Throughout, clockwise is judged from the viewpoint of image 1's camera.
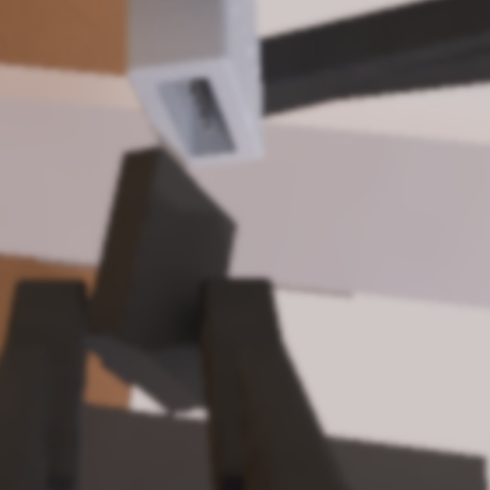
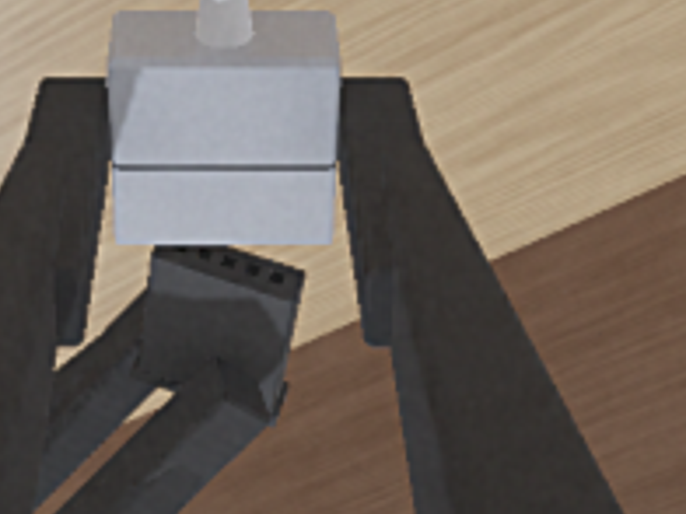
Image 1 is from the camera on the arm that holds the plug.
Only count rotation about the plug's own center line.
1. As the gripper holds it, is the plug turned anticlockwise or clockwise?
anticlockwise
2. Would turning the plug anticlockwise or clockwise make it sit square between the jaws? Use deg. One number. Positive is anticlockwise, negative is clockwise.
-31
